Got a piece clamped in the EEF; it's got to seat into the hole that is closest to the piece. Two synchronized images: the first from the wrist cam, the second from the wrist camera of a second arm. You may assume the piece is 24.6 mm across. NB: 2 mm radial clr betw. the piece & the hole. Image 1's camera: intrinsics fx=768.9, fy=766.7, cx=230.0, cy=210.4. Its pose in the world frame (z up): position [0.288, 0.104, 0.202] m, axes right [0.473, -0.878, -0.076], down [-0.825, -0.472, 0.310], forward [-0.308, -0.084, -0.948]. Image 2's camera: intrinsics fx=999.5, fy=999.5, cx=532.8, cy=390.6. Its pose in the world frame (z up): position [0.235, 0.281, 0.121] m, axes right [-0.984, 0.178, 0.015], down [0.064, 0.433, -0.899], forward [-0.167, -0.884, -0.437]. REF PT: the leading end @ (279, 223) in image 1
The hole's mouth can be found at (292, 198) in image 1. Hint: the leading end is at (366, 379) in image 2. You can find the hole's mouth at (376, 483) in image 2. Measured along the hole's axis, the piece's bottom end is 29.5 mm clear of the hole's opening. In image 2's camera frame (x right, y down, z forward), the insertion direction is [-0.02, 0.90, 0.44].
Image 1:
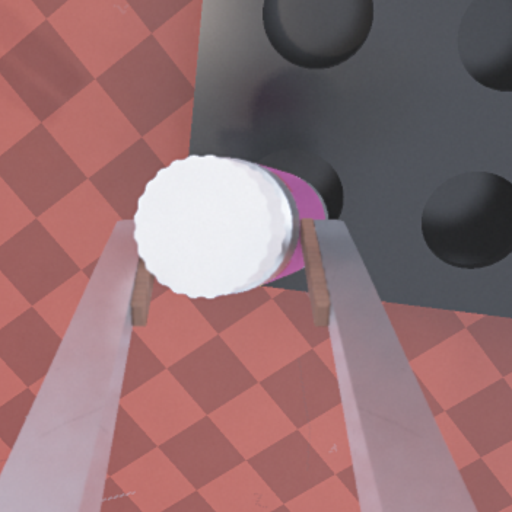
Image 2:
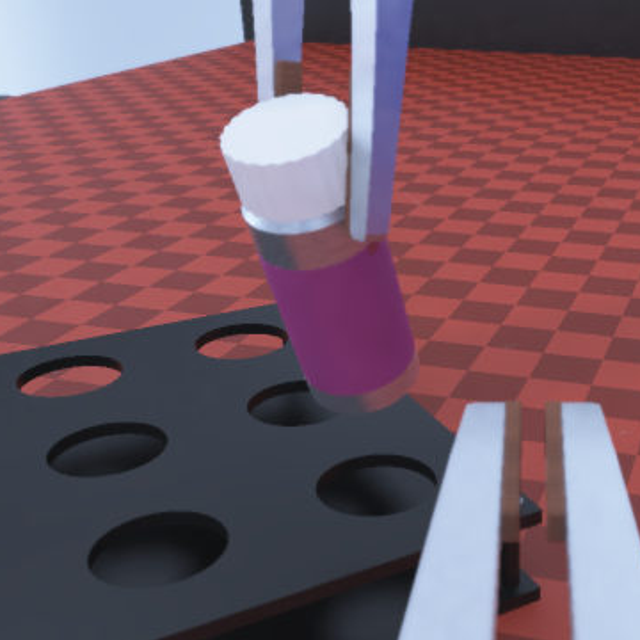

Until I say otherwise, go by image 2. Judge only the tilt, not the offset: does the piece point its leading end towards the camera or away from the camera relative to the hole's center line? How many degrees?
18.7° away
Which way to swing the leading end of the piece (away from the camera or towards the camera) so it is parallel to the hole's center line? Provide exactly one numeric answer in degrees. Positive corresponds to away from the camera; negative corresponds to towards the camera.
-18.7
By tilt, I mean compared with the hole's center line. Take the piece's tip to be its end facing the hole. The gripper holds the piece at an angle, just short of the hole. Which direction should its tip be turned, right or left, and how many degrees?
Left, 10.2 degrees
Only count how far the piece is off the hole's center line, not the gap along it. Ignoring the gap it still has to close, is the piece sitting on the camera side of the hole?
Yes
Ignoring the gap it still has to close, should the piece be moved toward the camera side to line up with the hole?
No
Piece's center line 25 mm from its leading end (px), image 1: (255, 224)
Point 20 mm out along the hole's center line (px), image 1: (292, 221)
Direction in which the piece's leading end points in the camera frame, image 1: [0.26, 0.01, 0.97]
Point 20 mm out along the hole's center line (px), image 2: (372, 409)
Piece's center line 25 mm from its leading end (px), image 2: (339, 294)
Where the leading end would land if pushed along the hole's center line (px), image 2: (373, 492)
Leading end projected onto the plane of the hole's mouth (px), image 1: (281, 189)
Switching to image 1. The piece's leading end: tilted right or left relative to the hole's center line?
Right
